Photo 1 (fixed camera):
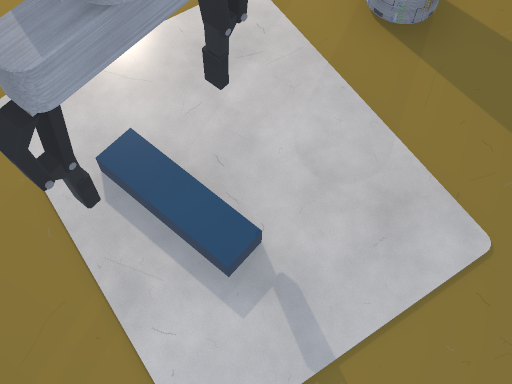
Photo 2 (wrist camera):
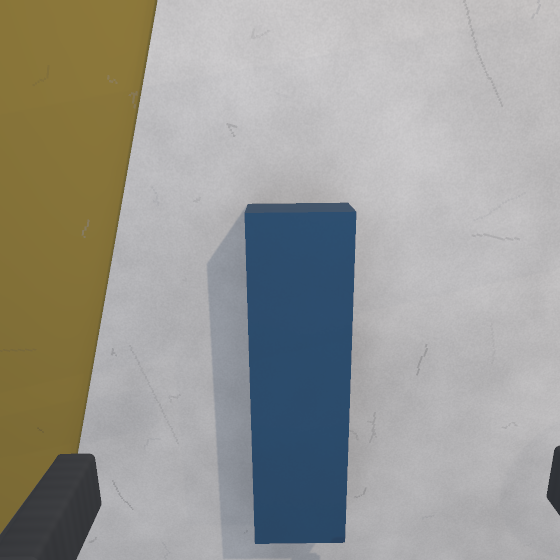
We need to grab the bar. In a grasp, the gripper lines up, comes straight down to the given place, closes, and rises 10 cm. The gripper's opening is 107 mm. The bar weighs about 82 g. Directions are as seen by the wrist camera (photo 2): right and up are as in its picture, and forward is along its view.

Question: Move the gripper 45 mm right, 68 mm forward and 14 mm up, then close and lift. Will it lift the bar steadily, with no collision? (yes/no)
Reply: no

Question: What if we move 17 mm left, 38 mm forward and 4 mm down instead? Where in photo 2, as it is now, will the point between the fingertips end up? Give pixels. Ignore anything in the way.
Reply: (257, 440)

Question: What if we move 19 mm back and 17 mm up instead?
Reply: (333, 429)
